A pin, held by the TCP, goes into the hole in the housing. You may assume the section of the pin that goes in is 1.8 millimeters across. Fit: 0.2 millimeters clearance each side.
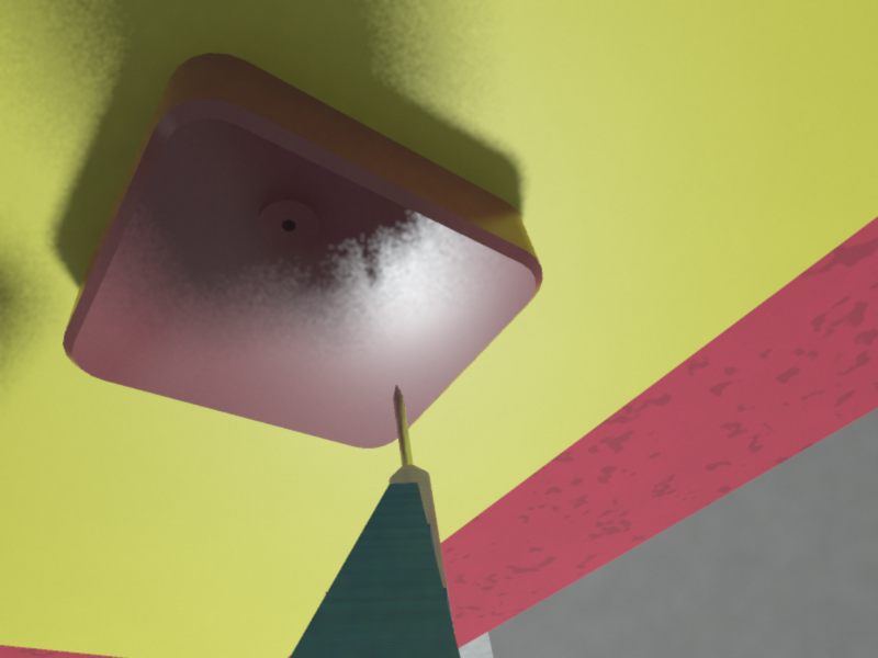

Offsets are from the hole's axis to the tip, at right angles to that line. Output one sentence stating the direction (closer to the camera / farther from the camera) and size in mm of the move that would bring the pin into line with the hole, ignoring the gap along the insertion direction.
Move it 25.8 mm closer to the camera.
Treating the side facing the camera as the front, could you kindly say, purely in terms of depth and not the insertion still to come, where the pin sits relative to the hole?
Behind it
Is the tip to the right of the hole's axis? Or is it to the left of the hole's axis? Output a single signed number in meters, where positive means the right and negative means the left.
0.0149
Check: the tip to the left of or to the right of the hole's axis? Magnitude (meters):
Right, 0.0149 m
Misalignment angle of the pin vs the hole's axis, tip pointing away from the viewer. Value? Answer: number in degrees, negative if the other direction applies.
-4
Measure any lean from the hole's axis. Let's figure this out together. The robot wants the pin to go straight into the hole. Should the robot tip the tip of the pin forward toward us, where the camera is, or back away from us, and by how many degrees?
Back away from us, 4 degrees.
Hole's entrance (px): (288, 225)
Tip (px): (396, 385)
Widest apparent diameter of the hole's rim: 14 px
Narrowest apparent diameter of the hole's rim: 11 px
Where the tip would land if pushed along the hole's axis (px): (389, 336)
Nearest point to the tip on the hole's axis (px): (288, 275)
